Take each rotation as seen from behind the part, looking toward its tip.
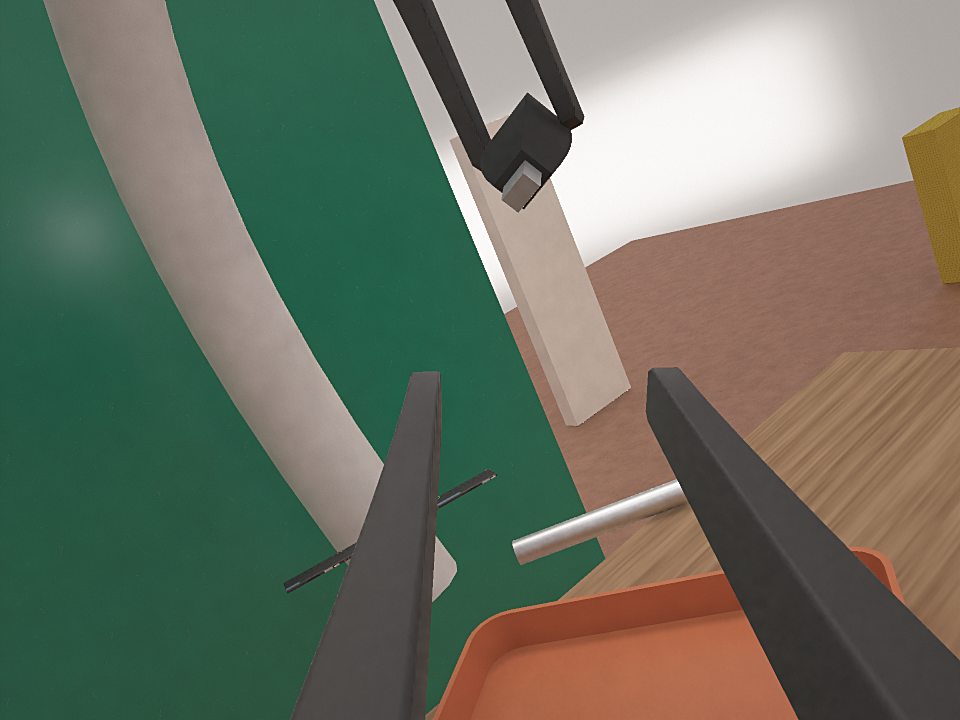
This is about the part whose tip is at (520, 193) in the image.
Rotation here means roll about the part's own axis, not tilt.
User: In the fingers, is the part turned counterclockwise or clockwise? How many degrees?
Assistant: Clockwise, 22°
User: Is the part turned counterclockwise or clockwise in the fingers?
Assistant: Clockwise
